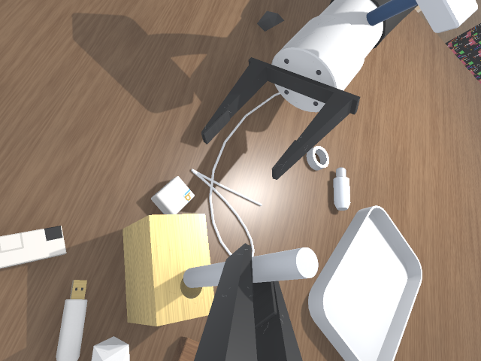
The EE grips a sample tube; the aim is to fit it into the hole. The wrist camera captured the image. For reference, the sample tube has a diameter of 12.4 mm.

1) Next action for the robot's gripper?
Shift the sample tube 4.8 mm toward the bottom of the picture. Then push it straight in.
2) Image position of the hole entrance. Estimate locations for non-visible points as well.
[191, 285]
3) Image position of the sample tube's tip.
[191, 277]
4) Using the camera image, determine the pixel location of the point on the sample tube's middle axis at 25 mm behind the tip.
[210, 275]
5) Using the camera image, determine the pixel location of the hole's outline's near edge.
[180, 286]
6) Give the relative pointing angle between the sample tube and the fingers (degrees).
52°
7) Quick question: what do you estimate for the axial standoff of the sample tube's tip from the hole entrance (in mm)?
1.4 mm
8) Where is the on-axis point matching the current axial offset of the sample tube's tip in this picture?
[192, 285]
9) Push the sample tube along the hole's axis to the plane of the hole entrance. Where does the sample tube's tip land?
[190, 278]
